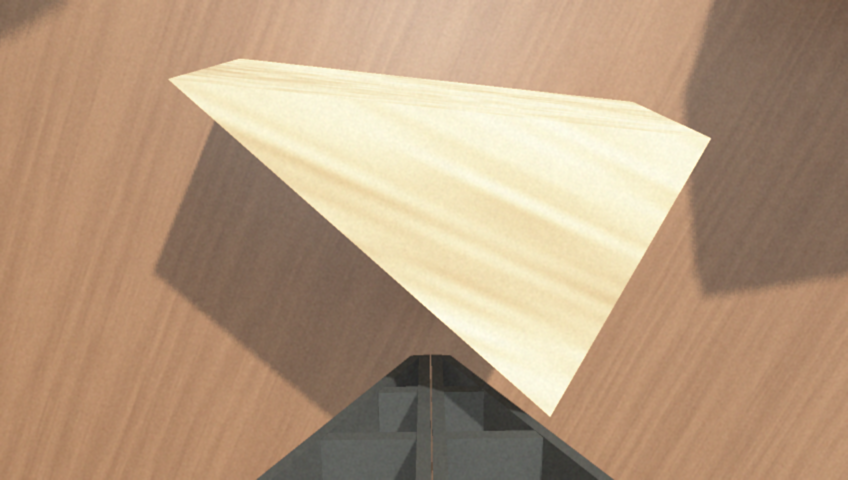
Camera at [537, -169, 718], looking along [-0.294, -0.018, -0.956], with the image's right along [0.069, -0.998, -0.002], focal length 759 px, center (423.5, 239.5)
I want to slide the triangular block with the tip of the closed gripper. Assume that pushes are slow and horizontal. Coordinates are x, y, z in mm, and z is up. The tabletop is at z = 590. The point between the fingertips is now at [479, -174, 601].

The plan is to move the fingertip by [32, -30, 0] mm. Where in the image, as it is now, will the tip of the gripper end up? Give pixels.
[631, 195]

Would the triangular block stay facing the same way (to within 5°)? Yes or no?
No
